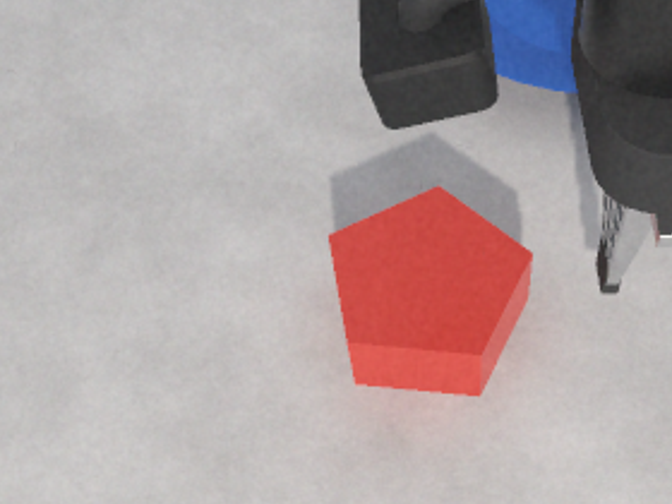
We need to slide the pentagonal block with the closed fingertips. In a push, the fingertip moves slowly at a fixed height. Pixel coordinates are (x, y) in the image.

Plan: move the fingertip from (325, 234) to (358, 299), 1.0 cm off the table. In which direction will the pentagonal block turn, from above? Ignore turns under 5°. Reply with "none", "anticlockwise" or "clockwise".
anticlockwise
